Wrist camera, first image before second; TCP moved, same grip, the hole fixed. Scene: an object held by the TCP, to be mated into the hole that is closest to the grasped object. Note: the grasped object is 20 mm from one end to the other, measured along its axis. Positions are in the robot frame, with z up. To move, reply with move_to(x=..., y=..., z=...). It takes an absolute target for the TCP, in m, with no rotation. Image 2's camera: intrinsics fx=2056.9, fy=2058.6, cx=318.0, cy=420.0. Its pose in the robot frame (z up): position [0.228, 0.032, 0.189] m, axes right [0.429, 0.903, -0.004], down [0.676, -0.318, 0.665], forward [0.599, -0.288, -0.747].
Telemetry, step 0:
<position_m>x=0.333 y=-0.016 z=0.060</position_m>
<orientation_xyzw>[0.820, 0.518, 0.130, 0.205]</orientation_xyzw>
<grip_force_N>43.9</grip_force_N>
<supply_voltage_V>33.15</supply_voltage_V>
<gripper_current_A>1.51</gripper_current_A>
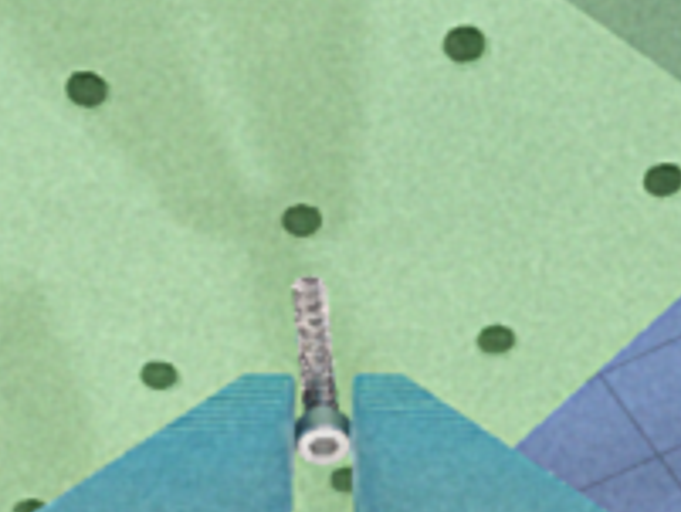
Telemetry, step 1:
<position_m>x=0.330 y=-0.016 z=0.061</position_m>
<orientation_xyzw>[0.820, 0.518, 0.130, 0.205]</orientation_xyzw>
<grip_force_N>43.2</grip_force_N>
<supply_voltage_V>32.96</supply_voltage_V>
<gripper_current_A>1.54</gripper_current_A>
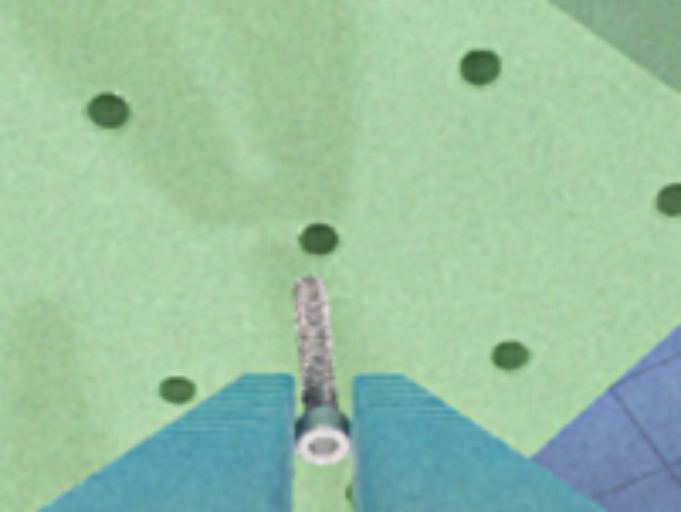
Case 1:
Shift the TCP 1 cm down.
move_to(x=0.330, y=-0.016, z=0.051)
